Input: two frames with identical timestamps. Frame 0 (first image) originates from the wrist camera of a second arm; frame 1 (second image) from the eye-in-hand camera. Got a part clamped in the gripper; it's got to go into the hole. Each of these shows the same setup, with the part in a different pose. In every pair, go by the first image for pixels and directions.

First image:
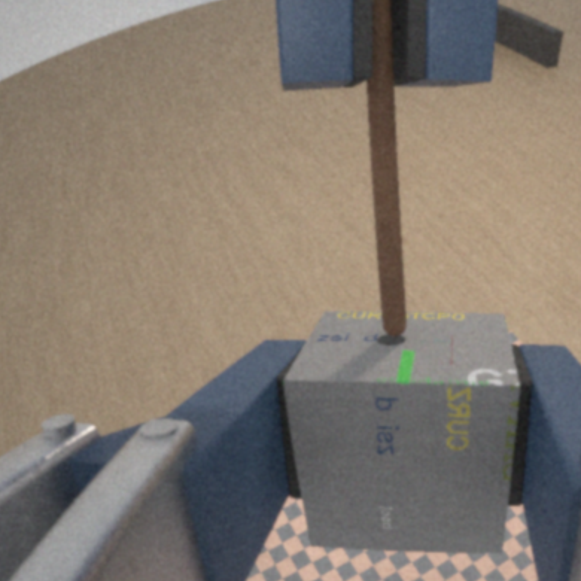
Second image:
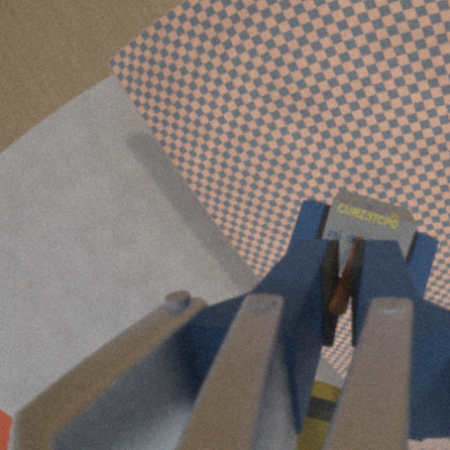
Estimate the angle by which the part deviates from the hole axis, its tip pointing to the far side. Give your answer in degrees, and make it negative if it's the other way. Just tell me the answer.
-1

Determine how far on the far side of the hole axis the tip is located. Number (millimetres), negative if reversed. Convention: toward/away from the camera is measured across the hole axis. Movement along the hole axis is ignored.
1.0

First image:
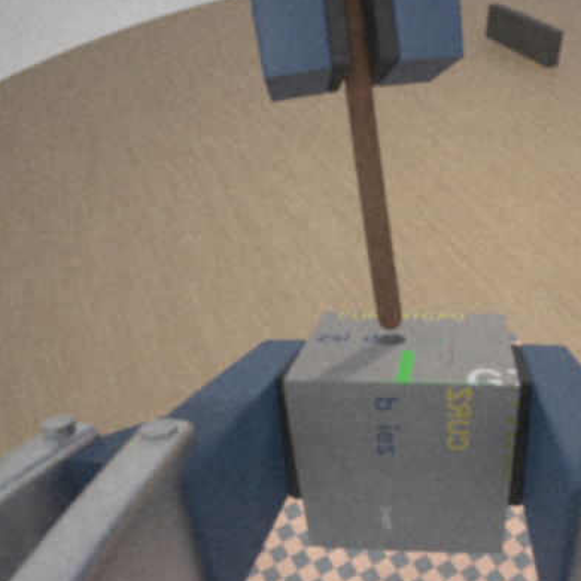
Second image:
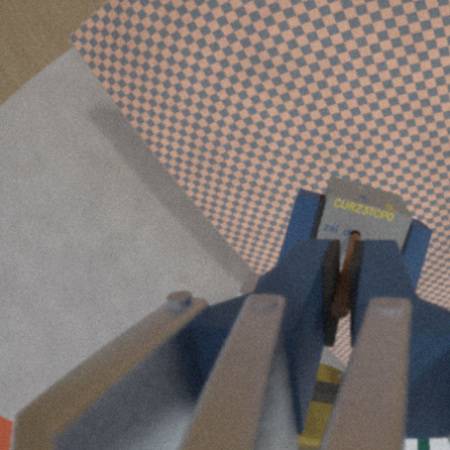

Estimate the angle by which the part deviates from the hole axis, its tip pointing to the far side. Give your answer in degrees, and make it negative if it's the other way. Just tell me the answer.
-6

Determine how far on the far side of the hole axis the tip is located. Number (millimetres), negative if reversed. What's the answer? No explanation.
0.1
